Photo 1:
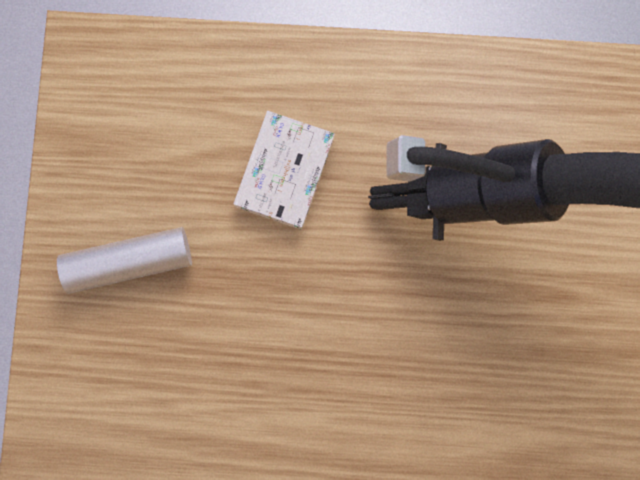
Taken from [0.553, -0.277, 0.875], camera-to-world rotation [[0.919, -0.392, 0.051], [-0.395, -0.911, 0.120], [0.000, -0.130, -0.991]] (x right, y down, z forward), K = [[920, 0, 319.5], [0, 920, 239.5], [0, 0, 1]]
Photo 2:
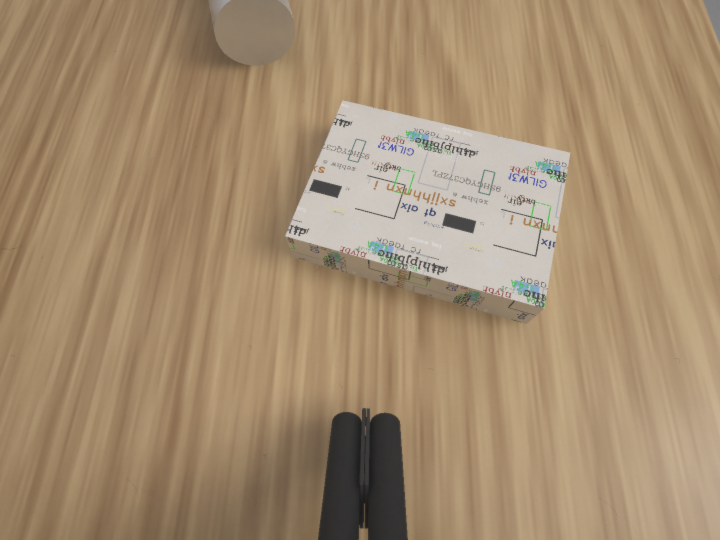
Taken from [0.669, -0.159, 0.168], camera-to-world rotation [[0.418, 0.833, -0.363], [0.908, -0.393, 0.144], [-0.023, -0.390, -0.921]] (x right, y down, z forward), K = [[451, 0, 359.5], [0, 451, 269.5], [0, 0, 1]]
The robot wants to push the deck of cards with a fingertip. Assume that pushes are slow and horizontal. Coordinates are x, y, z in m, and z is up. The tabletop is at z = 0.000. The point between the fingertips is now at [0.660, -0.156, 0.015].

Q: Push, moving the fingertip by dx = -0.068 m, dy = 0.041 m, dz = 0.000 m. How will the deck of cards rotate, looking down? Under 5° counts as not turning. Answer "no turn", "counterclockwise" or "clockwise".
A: clockwise
